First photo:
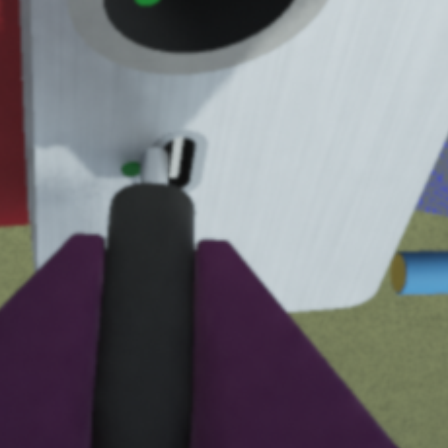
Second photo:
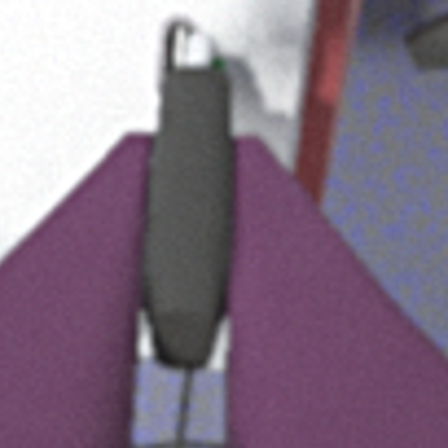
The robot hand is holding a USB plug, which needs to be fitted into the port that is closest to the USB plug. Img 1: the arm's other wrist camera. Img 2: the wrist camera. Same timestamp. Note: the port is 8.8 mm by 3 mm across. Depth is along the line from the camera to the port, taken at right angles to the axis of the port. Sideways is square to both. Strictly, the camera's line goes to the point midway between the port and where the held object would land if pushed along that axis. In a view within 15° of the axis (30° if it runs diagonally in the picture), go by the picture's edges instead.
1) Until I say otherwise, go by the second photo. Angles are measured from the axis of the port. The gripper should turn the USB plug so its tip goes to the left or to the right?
So the tip goes to the right.

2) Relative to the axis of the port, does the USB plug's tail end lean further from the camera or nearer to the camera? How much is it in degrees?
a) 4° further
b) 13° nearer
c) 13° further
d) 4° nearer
c

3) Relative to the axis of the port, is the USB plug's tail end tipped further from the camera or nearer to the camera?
Further

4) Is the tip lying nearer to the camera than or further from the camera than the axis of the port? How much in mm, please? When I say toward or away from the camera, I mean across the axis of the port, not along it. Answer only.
1 mm nearer

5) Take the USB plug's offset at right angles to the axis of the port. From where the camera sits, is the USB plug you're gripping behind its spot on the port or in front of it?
In front
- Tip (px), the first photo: (153, 181)
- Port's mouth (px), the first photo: (177, 164)
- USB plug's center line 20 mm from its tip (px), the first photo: (146, 333)
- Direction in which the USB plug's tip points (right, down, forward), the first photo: [0.07, -0.72, 0.69]
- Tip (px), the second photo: (197, 63)
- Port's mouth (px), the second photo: (177, 60)
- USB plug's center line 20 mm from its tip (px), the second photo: (190, 192)
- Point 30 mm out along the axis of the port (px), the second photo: (110, 173)
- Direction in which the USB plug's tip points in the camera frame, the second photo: [0.07, -0.72, 0.69]
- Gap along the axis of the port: 1 mm
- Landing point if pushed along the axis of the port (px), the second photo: (199, 59)
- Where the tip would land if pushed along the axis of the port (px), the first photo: (151, 168)
